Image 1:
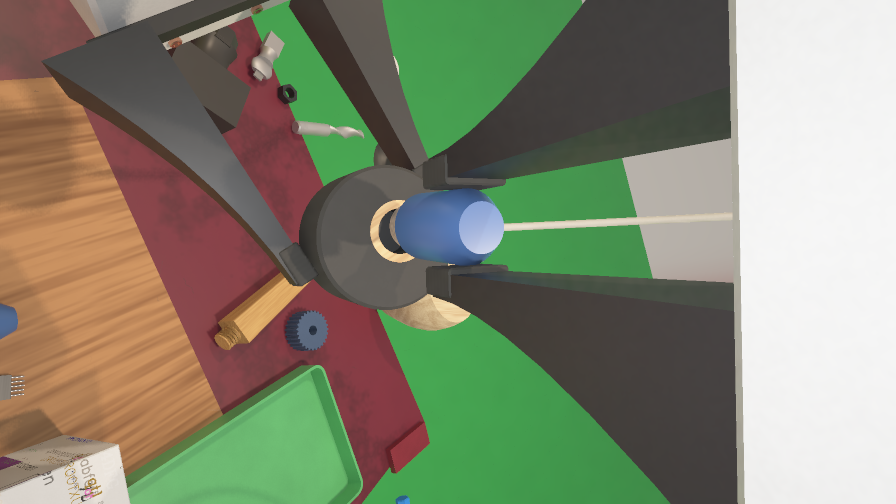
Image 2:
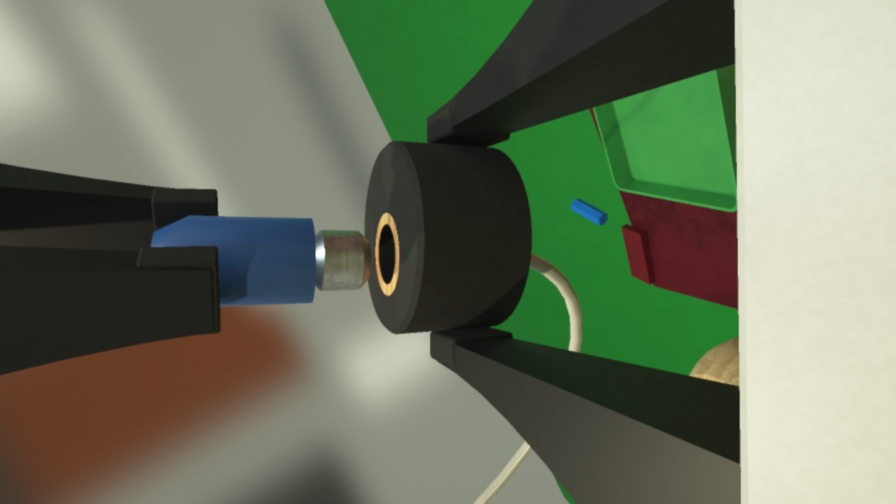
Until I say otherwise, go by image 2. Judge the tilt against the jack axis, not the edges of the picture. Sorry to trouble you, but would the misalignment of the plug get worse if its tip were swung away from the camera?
No
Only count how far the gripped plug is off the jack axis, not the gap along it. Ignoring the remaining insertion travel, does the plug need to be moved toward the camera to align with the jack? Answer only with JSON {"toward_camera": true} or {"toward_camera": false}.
{"toward_camera": false}
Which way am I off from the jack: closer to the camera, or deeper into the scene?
Closer to the camera.
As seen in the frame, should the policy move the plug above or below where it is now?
Above
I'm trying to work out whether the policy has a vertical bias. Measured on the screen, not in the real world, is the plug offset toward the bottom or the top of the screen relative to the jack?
Bottom
